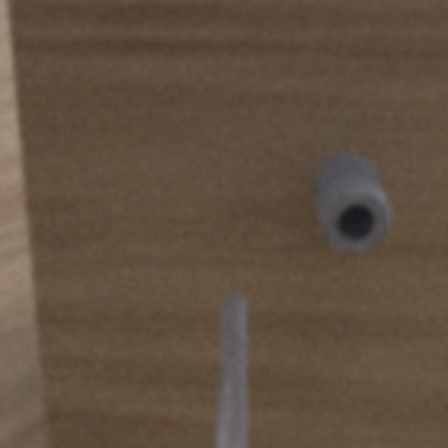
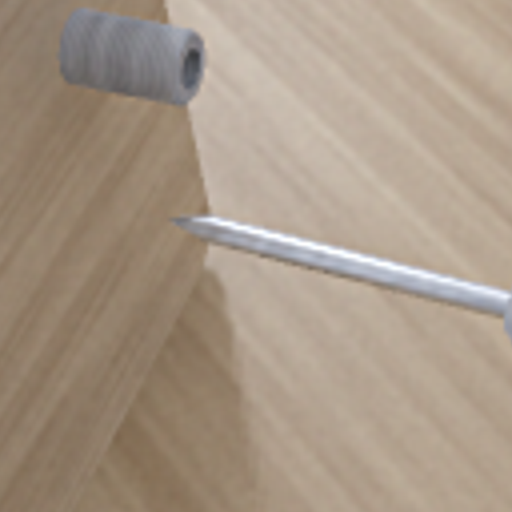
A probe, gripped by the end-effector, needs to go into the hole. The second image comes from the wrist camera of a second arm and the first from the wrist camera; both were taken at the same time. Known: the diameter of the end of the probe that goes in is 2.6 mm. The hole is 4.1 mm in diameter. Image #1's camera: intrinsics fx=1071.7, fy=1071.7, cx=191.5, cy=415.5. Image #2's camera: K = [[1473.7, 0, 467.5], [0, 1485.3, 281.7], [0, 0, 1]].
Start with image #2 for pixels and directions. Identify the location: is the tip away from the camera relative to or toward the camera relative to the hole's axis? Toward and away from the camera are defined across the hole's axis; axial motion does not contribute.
Toward

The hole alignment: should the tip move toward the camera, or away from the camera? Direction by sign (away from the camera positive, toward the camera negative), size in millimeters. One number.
3.3

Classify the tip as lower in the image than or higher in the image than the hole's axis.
Lower

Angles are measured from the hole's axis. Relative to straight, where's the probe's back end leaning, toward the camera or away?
It's leaning away from the camera.

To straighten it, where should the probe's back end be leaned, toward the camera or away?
It should be leaned toward the camera.

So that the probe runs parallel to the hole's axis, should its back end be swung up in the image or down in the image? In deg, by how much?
Up, 2°

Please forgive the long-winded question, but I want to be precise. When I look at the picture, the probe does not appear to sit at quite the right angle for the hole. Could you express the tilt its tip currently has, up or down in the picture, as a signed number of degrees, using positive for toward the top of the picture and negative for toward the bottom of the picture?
+2°

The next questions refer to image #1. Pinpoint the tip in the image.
(235, 290)

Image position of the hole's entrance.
(356, 223)

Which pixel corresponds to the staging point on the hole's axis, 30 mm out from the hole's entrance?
(389, 355)

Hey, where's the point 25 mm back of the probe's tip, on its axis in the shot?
(232, 419)

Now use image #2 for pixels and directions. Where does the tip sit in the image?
(170, 219)

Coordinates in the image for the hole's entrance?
(191, 69)

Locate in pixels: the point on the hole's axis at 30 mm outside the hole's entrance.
(491, 128)

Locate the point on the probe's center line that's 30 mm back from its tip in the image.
(475, 297)

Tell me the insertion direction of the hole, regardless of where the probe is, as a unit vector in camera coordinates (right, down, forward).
[-0.96, -0.21, 0.19]

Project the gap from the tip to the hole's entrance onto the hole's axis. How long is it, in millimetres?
2.2 mm

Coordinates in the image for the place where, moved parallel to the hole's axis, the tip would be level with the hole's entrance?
(148, 214)

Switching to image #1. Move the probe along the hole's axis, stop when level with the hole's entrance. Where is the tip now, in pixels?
(235, 282)

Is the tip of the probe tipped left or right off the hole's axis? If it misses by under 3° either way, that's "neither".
neither
